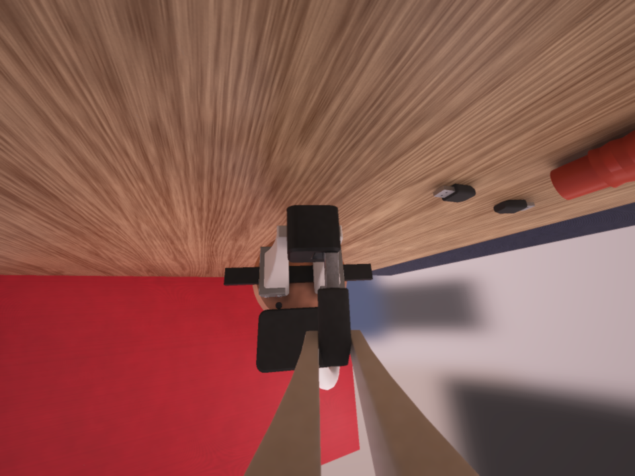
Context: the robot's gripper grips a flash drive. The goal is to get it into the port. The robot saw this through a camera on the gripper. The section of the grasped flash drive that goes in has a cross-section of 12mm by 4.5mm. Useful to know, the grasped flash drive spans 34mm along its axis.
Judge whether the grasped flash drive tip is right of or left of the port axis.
Right
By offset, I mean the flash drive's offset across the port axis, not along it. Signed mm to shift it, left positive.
4 mm
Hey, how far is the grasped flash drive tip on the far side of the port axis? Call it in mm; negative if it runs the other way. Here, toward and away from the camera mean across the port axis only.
-1
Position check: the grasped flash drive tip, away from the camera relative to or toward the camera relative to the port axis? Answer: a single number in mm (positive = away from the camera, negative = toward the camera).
-1
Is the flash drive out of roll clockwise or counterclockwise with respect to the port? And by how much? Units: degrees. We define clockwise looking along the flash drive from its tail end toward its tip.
6.8° counterclockwise
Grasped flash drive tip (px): (330, 255)
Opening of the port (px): (319, 255)
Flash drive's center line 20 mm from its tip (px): (332, 313)
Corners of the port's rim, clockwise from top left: (314, 252), (329, 252), (323, 258), (311, 259)
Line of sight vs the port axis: 79.7°
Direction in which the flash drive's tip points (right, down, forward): [-0.02, -0.97, 0.26]
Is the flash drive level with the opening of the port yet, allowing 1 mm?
Yes
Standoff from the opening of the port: 0 mm
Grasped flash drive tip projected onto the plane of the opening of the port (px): (330, 254)
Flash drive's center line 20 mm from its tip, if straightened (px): (334, 313)
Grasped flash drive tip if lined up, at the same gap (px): (319, 256)
